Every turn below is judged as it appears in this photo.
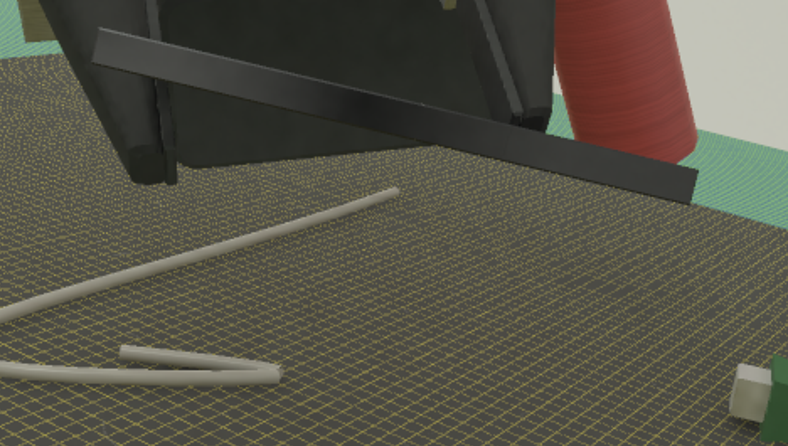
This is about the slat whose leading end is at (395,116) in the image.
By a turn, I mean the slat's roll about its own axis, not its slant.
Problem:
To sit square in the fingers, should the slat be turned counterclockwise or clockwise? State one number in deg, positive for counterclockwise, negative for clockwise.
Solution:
19
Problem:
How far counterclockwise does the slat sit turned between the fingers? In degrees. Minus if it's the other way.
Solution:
-19
